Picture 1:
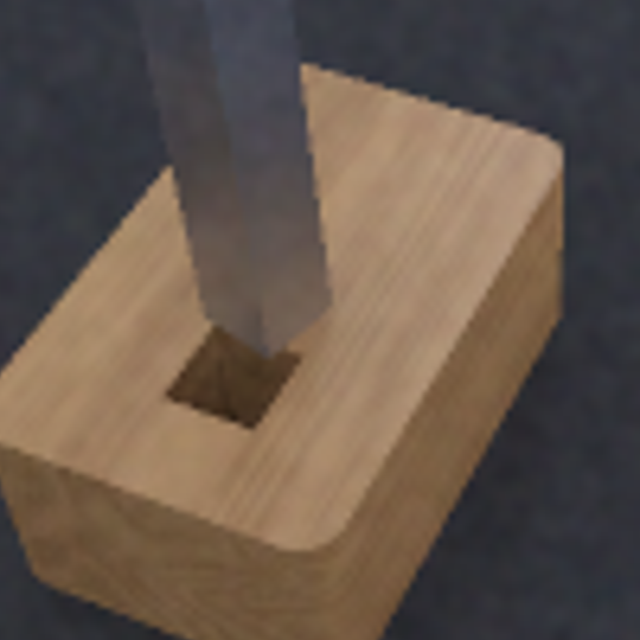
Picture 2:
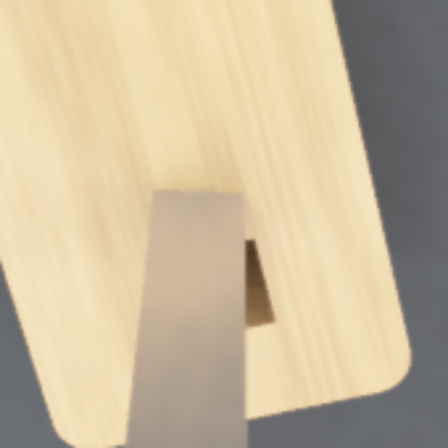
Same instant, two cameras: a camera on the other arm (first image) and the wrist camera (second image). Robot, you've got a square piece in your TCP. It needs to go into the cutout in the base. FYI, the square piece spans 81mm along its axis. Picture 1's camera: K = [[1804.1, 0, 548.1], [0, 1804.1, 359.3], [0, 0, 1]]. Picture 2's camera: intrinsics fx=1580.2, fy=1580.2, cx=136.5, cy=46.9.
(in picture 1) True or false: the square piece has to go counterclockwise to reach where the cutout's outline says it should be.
True.
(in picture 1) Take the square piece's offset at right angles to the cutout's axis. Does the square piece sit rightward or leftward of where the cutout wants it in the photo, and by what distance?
Rightward, 4.9 mm
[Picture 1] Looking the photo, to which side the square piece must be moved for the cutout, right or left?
Left
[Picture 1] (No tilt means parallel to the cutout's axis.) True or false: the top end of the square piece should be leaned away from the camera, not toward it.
False
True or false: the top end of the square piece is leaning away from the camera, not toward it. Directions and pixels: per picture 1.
True
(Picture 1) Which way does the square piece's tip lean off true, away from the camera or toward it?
Toward
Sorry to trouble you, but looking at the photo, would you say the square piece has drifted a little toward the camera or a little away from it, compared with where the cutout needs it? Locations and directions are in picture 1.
away
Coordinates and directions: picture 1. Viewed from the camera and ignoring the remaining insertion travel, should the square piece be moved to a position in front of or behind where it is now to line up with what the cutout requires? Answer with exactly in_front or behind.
in_front
